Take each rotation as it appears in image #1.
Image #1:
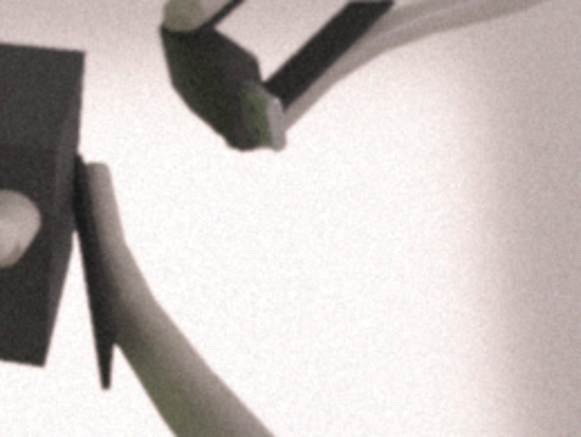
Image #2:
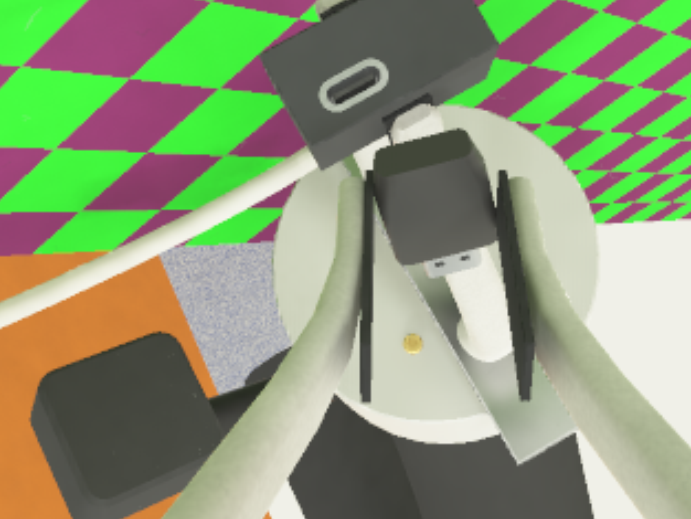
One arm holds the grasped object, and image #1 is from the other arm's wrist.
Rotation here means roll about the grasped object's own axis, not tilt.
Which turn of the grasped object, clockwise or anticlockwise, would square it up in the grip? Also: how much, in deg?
anticlockwise, 10 degrees
